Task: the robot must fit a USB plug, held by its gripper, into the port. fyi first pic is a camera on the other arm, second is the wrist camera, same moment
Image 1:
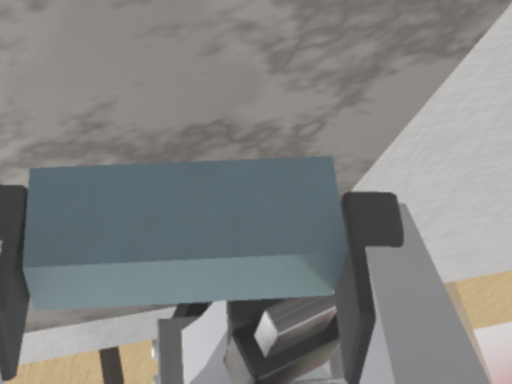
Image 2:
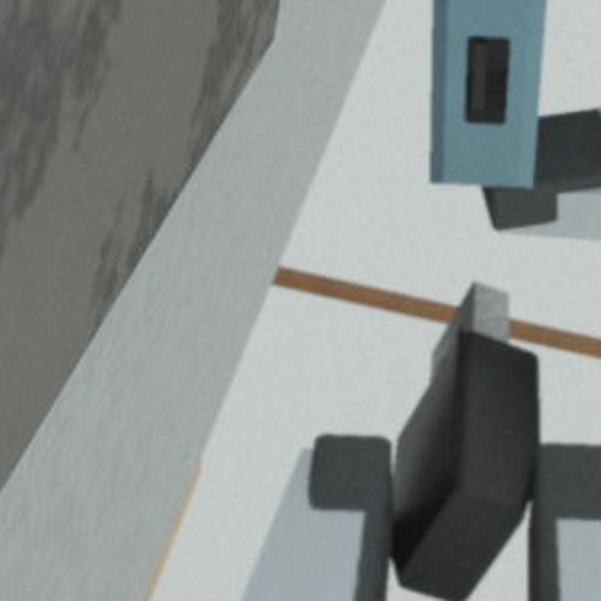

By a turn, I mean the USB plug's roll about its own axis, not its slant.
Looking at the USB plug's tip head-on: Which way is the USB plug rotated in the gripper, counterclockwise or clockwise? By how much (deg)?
22 deg counterclockwise
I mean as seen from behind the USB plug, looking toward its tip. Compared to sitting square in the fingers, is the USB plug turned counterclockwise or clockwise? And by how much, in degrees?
22 deg clockwise
